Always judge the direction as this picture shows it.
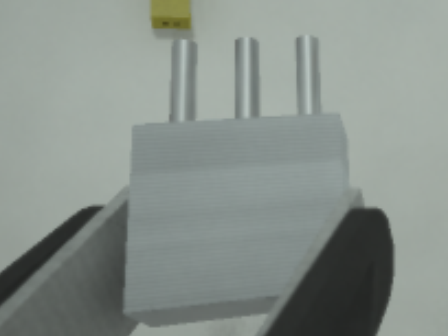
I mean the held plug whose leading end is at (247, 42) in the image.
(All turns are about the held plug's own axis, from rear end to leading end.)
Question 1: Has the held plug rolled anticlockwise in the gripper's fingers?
no
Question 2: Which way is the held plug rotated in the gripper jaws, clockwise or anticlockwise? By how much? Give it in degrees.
13° clockwise
